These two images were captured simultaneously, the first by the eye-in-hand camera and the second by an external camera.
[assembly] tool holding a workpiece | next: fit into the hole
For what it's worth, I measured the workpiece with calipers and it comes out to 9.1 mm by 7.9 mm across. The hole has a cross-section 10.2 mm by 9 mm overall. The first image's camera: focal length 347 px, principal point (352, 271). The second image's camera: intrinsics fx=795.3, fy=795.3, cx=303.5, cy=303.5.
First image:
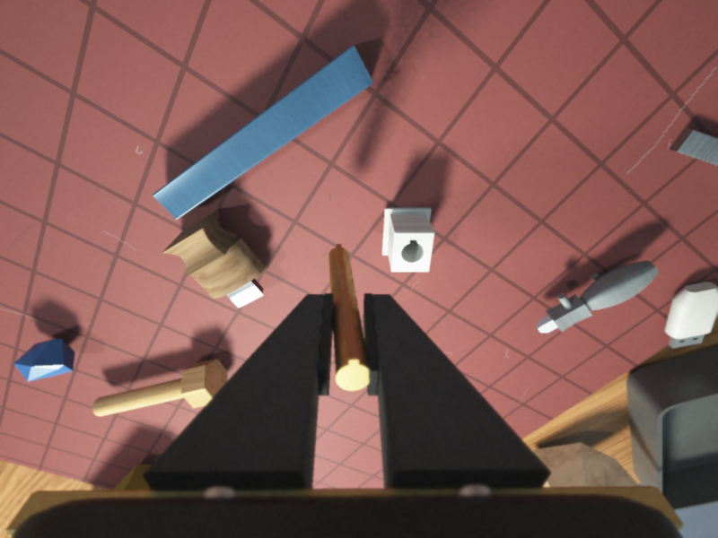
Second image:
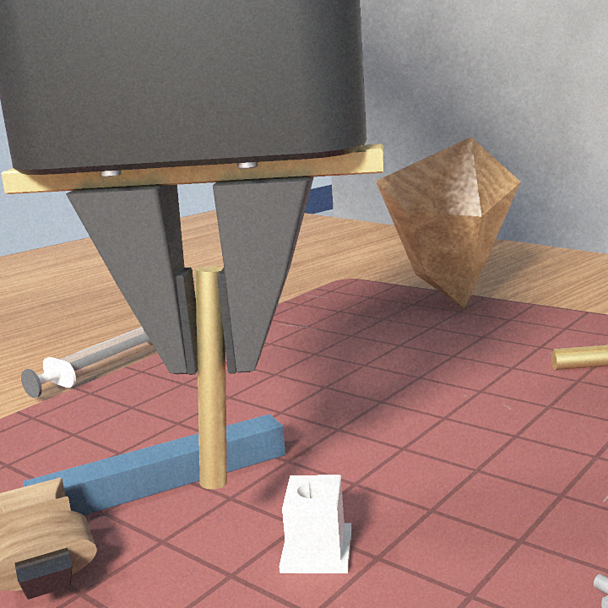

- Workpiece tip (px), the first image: (338, 256)
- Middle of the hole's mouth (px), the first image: (412, 253)
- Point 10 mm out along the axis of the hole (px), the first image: (416, 266)
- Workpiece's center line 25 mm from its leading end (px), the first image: (342, 289)
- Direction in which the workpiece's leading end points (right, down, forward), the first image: [-0.09, -0.47, 0.88]
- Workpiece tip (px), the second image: (213, 482)
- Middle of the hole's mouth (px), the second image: (312, 490)
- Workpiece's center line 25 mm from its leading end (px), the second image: (212, 401)
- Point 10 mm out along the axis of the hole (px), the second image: (310, 459)
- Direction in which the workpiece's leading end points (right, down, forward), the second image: [-0.01, 0.97, 0.24]
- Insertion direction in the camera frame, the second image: [0.07, 0.95, 0.30]
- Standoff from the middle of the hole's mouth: 2.6 mm
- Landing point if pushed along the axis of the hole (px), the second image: (214, 490)
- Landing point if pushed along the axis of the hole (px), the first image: (338, 252)
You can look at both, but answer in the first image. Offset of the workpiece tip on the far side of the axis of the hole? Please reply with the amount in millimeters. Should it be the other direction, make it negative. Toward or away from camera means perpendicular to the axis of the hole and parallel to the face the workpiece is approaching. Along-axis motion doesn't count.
-4.7
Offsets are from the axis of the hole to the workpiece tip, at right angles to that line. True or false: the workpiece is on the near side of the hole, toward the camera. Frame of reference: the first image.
True
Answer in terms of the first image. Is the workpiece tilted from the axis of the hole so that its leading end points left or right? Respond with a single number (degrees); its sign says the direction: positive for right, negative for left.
-5
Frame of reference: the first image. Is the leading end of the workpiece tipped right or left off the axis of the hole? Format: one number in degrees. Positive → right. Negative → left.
-5
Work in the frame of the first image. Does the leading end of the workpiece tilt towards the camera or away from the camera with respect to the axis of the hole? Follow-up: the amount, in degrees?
3 degrees away
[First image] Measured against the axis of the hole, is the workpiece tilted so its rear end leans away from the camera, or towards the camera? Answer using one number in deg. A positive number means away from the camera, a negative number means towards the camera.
-3
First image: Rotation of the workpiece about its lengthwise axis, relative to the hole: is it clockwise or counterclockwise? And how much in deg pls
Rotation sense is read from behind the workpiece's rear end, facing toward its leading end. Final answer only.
0 degrees
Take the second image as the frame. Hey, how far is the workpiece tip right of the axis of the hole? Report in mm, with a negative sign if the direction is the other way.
-28.2
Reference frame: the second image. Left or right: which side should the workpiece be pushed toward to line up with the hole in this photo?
right
